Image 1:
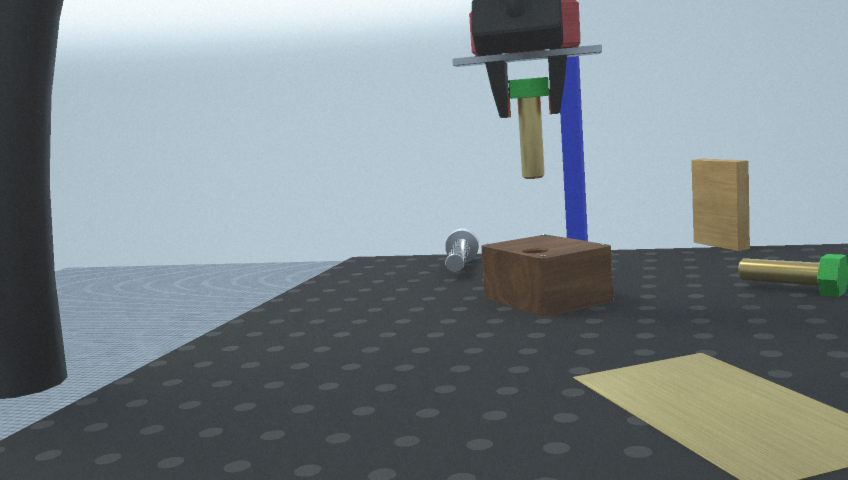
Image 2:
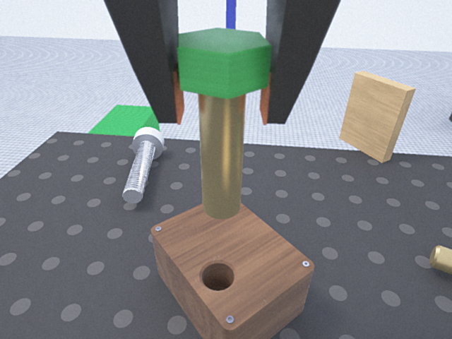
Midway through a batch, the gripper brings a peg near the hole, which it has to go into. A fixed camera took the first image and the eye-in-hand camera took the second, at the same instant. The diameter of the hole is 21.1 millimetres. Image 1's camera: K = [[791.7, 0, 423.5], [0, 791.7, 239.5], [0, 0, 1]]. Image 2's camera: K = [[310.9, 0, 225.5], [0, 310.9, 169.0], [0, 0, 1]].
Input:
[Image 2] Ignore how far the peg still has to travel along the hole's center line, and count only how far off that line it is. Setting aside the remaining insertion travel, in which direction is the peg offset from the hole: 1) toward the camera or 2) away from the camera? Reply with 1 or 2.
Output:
1
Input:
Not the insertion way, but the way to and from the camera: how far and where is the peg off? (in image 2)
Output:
7.8 mm too close to the camera
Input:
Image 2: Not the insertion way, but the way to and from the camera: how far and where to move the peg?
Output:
7.8 mm farther from the camera
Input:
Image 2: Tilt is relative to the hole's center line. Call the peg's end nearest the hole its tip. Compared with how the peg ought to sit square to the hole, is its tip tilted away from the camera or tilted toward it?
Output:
Away from the camera
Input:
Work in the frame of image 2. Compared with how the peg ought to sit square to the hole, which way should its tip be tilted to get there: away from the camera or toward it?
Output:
Toward it
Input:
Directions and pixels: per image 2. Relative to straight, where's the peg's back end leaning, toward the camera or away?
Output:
It's leaning toward the camera.
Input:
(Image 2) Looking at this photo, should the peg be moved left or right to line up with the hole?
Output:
It should be moved left.
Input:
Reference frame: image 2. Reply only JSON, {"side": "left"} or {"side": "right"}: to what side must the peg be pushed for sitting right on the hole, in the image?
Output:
{"side": "left"}
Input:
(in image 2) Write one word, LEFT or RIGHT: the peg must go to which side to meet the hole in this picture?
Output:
LEFT
